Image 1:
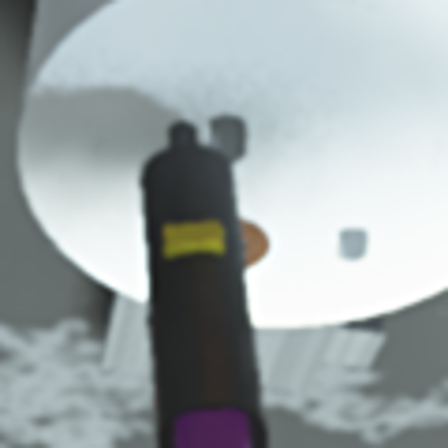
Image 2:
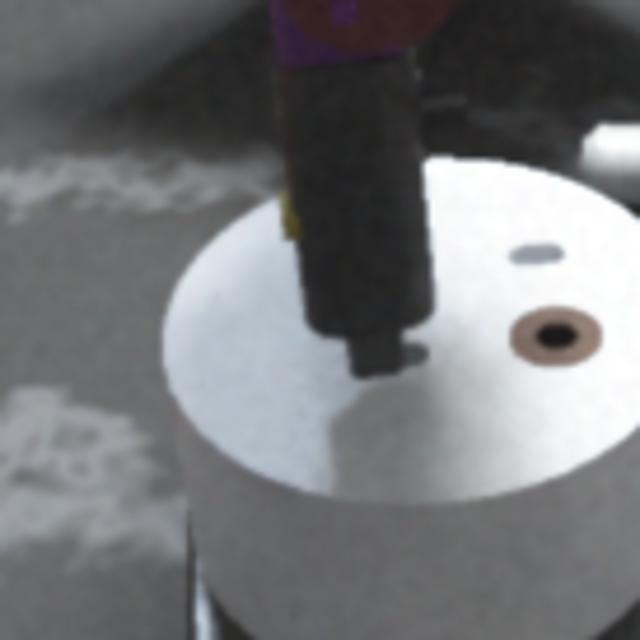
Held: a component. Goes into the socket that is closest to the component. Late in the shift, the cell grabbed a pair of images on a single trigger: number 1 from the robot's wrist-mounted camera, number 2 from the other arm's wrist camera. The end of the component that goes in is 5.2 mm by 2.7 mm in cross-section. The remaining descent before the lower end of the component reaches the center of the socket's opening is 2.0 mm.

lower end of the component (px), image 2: (378, 369)
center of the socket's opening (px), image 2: (396, 354)
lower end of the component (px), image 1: (183, 140)

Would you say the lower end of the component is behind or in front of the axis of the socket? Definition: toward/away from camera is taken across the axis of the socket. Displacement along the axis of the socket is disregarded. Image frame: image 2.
in front

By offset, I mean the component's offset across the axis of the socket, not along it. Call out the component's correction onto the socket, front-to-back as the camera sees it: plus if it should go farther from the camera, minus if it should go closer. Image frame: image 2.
+3.9 mm
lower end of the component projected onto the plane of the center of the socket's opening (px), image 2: (379, 385)
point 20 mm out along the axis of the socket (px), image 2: (384, 179)

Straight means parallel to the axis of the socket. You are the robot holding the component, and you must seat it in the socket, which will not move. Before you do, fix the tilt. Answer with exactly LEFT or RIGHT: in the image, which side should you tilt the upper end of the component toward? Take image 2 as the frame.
RIGHT
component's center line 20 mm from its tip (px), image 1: (200, 314)
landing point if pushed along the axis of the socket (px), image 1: (183, 124)

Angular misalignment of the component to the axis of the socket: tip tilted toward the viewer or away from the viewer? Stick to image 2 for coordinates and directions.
toward

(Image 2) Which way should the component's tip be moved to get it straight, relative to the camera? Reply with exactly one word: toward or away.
away
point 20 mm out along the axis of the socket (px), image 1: (227, 314)
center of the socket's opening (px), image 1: (227, 139)

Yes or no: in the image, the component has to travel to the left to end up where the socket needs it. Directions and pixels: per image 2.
No
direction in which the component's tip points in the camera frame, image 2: [0.02, 0.87, 0.50]
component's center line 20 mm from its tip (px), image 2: (356, 179)

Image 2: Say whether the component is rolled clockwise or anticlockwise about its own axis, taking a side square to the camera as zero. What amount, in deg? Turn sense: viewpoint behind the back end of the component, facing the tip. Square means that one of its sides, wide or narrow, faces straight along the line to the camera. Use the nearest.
Hard to tell from this view: probably between 20° clockwise and 9° anticlockwise. A closer look or another angle would help.
